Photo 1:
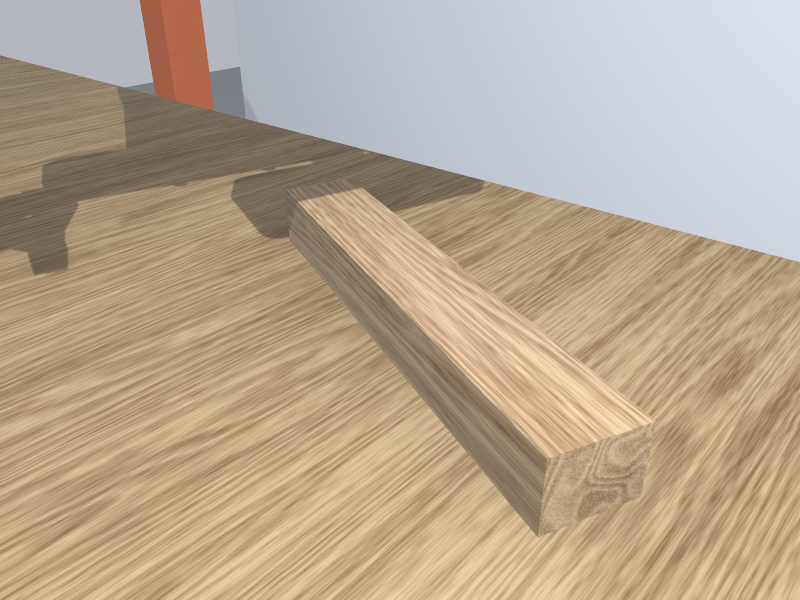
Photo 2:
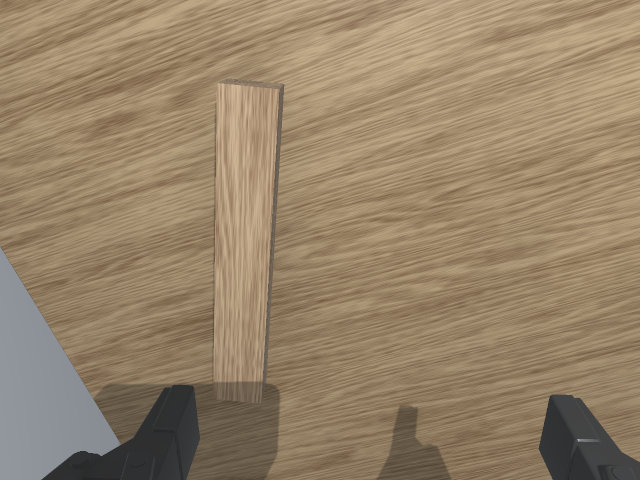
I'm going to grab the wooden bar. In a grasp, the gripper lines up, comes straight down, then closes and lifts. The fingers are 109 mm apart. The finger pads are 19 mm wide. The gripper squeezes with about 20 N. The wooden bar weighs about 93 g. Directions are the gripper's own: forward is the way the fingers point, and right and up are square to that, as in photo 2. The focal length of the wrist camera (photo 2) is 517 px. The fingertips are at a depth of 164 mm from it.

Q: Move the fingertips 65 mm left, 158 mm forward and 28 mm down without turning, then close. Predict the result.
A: It's held firmly, and lifts cleanly.

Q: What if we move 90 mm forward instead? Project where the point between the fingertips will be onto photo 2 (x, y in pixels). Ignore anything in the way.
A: (359, 285)
